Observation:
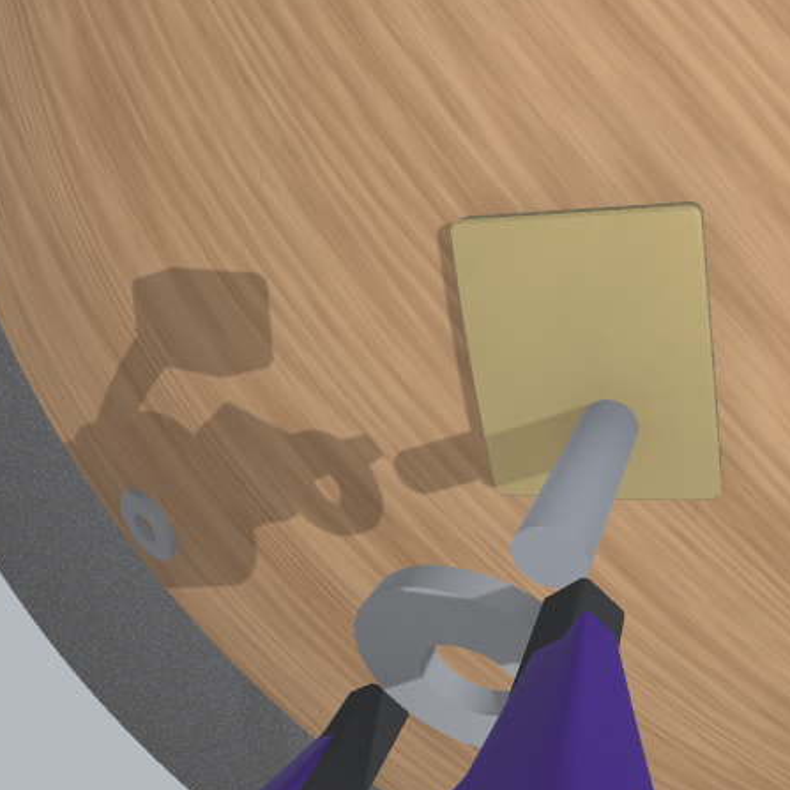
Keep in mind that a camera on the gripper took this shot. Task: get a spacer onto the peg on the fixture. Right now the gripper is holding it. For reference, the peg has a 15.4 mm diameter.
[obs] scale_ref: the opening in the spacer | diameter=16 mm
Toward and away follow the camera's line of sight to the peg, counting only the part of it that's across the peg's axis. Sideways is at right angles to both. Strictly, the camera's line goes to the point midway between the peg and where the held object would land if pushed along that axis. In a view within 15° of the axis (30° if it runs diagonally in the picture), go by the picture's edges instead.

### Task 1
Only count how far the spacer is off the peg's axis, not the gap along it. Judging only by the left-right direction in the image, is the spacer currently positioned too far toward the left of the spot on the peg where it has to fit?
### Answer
Yes
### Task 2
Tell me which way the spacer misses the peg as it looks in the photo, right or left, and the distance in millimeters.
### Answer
Left, 2.9 millimeters
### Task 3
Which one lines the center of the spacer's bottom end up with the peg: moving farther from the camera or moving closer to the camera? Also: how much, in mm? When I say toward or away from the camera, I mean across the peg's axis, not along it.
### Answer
farther, 1.6 mm
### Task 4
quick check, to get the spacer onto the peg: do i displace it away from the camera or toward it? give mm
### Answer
away from the camera, 1.6 mm
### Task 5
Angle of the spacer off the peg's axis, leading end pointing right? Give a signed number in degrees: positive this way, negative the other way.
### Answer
0
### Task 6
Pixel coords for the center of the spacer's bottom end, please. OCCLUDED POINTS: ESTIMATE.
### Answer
[482, 657]
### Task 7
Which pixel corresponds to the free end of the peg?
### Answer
[549, 558]
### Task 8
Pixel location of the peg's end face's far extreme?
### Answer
[537, 583]
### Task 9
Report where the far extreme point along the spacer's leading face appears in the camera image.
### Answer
[457, 711]
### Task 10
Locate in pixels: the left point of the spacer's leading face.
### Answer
[372, 597]
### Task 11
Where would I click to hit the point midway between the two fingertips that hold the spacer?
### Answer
[469, 664]
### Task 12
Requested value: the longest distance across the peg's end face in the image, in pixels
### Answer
82 px
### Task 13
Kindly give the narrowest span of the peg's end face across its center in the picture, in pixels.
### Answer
57 px
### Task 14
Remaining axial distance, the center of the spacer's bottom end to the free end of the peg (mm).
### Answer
30.1 mm
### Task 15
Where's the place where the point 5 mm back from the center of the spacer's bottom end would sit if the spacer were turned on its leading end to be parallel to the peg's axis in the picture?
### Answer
[471, 679]
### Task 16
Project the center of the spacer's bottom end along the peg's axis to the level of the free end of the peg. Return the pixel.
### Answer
[538, 546]
